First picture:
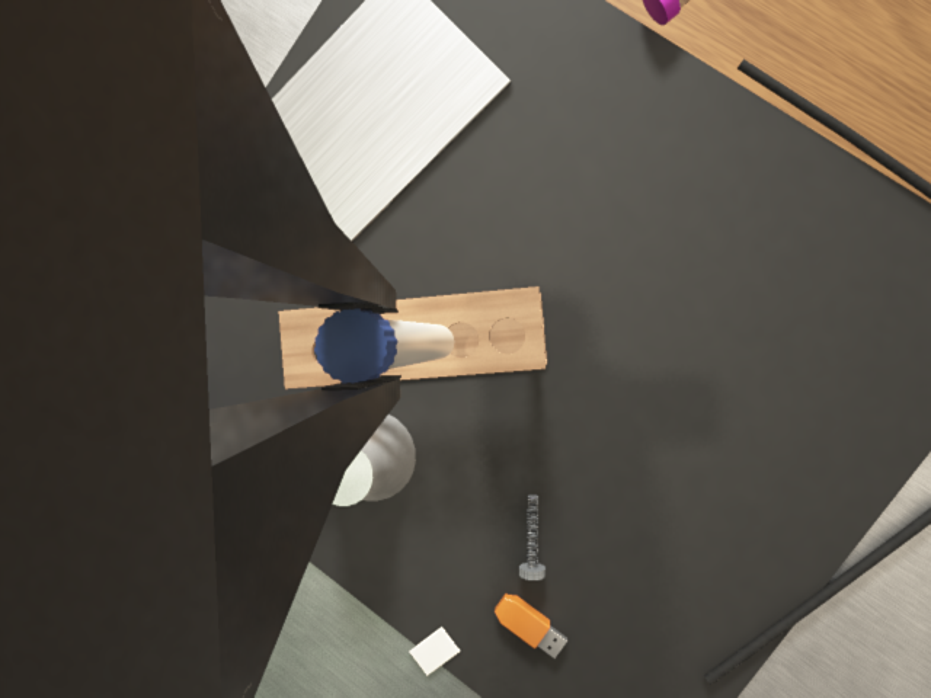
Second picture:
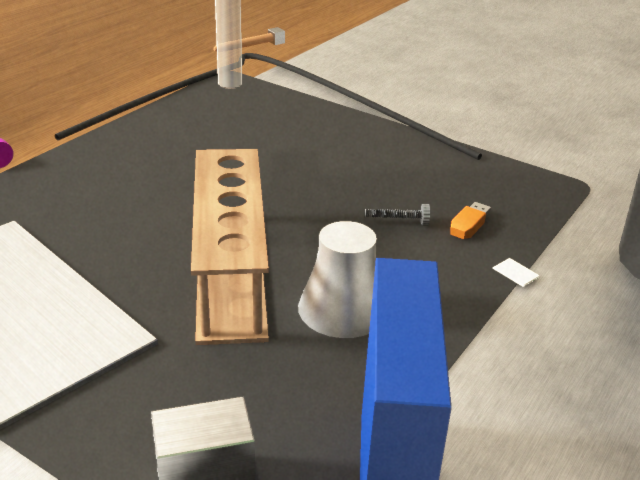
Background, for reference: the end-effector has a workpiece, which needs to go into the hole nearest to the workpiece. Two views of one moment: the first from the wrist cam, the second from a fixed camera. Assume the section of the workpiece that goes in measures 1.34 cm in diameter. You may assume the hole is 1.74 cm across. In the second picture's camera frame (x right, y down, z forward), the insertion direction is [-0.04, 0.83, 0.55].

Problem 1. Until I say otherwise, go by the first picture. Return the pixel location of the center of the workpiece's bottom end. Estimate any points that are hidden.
(437,342)
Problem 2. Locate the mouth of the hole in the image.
(461,340)
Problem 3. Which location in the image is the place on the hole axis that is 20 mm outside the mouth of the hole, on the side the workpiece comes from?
(454,340)
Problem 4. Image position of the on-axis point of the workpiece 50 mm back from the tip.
(407,343)
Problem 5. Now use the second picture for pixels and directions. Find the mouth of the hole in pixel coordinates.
(232,179)
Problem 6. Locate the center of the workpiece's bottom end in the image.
(230,84)
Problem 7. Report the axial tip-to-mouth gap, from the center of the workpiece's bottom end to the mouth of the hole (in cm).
6.2 cm
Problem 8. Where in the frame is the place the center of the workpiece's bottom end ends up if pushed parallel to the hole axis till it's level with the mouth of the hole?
(232,179)
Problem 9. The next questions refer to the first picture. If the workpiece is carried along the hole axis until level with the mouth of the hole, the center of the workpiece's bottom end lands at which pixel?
(461,340)
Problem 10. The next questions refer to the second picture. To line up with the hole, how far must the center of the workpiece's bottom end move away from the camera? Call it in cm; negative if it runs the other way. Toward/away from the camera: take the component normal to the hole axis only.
0.0
